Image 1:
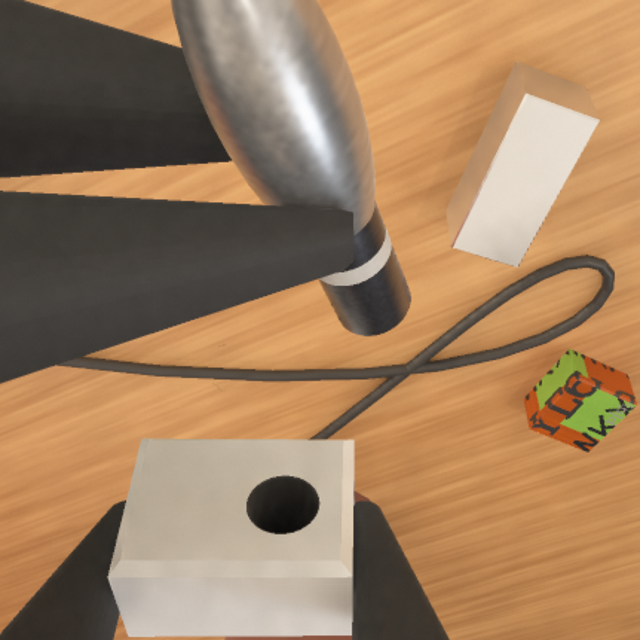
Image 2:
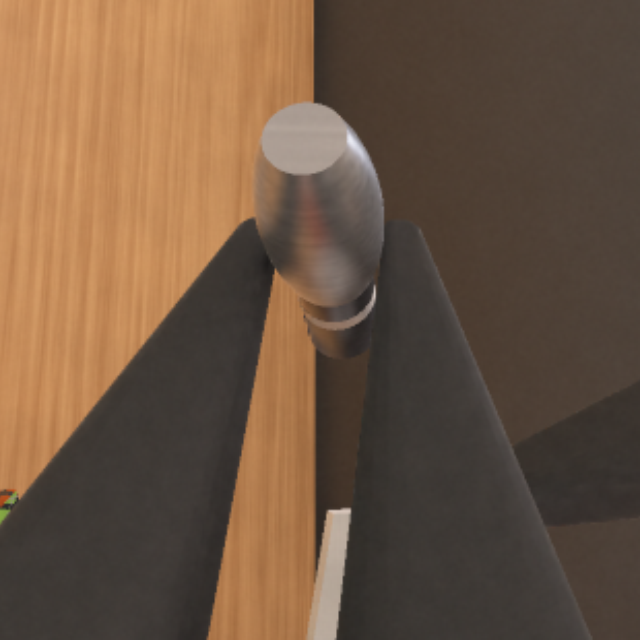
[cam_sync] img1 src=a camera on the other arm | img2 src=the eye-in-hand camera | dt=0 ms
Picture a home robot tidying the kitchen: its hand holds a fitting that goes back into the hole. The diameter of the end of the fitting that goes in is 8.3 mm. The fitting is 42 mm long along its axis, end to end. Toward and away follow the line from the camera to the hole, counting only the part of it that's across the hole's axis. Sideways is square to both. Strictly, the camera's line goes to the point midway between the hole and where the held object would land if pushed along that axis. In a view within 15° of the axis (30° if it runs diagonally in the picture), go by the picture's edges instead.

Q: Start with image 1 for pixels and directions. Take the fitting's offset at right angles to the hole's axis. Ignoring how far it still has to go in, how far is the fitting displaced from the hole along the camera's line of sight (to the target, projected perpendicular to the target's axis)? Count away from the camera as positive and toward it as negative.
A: +1.0 mm
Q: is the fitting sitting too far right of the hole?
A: yes
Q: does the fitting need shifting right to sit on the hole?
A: no
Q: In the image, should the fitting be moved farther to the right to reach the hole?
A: No
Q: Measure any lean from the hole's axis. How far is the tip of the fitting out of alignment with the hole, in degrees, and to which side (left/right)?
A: 17.4 degrees, right
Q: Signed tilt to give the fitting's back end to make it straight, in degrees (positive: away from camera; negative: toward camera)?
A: +11.4°
